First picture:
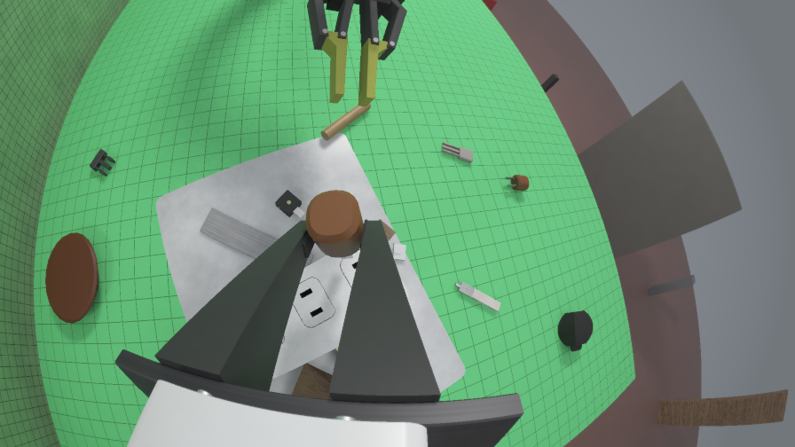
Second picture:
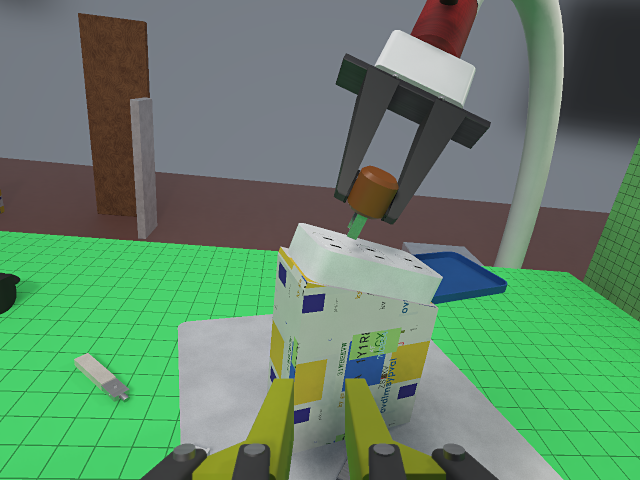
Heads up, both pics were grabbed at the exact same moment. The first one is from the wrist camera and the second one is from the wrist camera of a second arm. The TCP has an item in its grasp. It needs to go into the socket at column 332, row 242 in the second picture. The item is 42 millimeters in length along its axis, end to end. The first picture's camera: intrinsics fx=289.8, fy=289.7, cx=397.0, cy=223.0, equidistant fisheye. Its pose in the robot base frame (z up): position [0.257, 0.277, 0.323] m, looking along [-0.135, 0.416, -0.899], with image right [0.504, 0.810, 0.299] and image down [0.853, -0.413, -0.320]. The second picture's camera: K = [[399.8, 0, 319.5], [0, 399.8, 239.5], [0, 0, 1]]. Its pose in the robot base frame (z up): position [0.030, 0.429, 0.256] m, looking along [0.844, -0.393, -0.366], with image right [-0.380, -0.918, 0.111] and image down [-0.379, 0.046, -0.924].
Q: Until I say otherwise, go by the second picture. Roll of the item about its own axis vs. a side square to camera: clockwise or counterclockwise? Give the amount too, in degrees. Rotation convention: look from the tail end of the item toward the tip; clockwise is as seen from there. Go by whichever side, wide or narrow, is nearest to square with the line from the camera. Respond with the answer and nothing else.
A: counterclockwise, 10°
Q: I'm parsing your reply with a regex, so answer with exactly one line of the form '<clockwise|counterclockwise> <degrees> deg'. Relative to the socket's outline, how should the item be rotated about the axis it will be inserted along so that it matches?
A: counterclockwise 25 deg
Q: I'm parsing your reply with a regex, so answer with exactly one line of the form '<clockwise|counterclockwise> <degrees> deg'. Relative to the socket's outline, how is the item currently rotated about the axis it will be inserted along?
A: clockwise 25 deg
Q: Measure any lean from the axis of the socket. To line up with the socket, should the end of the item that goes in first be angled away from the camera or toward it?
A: toward
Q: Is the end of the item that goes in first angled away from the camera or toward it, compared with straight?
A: away
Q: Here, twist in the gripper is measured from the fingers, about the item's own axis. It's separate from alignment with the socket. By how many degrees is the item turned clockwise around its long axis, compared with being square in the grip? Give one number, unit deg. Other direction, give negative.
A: -6
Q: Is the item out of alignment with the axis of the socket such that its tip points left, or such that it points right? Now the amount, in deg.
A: left, 4°
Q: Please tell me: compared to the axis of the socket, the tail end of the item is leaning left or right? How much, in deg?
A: right, 4°
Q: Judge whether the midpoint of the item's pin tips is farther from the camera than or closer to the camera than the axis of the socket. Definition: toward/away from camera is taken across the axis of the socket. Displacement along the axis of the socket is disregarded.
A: closer
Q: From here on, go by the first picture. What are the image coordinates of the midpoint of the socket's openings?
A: (364, 273)
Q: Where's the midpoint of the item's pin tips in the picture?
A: (347, 246)
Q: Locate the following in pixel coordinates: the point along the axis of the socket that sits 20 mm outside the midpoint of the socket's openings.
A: (361, 272)
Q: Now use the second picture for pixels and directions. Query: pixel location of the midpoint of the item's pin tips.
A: (351, 233)
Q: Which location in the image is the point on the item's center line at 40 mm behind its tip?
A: (380, 176)
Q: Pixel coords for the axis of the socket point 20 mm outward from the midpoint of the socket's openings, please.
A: (343, 214)
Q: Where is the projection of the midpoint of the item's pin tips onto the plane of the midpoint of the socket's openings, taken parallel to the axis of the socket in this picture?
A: (343, 252)
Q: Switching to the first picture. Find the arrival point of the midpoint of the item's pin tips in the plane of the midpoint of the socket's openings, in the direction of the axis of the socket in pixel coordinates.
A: (349, 248)
